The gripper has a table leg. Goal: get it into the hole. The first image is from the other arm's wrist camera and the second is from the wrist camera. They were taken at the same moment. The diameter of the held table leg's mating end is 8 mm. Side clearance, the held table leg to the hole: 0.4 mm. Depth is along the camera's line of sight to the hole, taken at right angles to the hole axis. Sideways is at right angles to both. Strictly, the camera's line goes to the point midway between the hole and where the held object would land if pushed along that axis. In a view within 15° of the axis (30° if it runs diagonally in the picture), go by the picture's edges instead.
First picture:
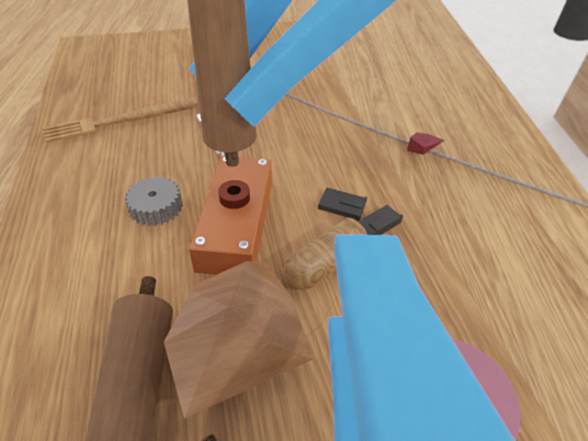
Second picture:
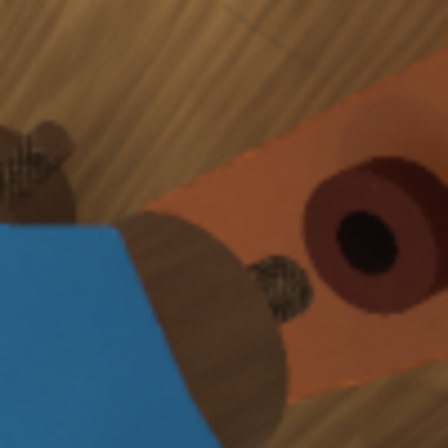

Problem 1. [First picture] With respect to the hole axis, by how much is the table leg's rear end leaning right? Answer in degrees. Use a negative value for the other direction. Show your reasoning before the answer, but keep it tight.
Leading end at (232, 163)
50 mm back along its center line: (224, 84)
If it were straight, that would be at (224, 84)
The difference has a component of 0.0 px right
At about 2.01 px/mm, that's 0.0 / 2.01 = 0.0 mm
Its rear end leans asin(0.0 / 50) = 0° that way
Answer: 0

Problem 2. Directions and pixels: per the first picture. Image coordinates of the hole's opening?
(233, 190)

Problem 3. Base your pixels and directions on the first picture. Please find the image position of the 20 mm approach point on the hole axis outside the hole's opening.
(231, 164)

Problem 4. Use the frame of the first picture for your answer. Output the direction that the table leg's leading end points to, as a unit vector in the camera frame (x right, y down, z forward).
[-0.03, 0.69, 0.72]

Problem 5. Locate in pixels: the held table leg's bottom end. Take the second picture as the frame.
(286, 284)

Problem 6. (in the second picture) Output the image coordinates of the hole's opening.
(366, 243)

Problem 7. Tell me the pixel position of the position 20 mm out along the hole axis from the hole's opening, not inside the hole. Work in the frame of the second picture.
(264, 292)

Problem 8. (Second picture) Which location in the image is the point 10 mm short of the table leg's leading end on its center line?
(230, 311)

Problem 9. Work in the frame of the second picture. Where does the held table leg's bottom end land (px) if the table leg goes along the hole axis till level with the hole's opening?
(383, 237)

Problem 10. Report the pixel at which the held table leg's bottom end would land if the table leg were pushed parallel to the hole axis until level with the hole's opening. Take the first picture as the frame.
(235, 187)

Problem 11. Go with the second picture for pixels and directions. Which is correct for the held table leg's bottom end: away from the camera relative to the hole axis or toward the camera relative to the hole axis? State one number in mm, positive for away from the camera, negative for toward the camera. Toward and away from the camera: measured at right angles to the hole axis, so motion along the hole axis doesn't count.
-2.7
